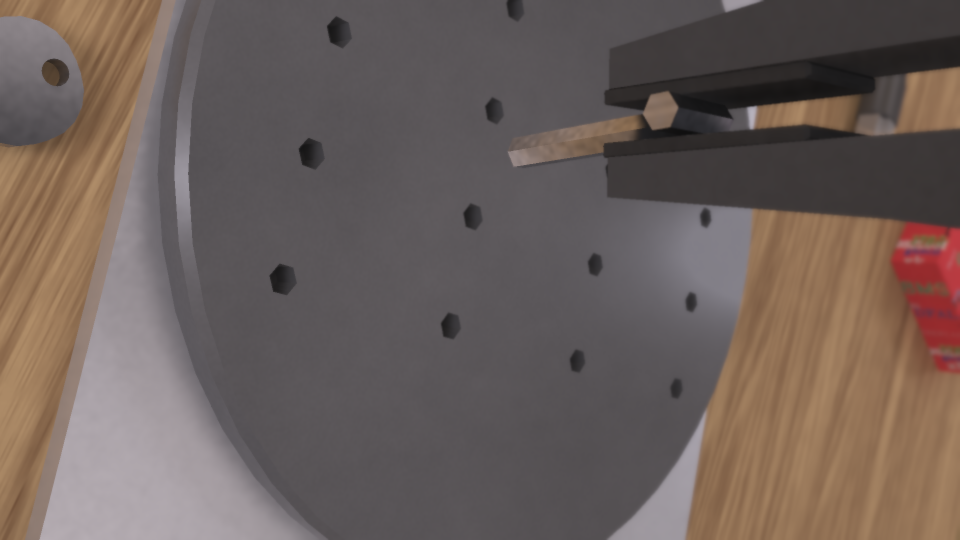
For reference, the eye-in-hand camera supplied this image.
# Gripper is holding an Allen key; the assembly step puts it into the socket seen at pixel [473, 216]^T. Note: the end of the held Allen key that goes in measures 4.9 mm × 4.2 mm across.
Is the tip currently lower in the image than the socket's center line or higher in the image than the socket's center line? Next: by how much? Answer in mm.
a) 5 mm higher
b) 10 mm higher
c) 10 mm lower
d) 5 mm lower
b
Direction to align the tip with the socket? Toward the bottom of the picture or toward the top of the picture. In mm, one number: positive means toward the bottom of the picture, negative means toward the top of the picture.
+10
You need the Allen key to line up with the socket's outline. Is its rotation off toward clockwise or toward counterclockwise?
It's off toward counterclockwise.
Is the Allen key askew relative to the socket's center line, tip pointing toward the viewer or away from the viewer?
toward
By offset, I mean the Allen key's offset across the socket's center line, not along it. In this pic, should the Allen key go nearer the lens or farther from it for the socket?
Farther
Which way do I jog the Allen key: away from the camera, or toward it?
away
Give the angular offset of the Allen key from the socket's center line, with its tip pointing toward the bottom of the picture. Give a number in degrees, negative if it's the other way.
+5
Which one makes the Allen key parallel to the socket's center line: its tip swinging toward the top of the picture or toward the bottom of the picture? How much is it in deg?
up, 5 degrees
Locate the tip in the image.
(516, 153)
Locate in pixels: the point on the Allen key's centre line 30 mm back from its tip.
(695, 122)
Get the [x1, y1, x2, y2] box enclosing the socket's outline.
[463, 203, 482, 230]
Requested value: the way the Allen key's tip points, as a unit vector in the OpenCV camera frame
[-0.74, 0.05, 0.67]
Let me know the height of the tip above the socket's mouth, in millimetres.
38 mm
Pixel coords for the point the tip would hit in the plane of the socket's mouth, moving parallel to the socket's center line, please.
(358, 163)
